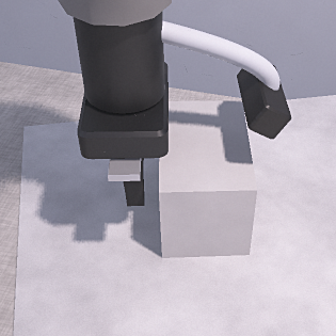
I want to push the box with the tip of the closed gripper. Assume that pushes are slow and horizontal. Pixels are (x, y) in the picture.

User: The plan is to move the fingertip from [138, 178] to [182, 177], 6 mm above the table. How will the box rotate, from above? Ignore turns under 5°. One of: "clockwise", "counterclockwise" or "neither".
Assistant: clockwise

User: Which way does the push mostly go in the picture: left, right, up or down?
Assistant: right
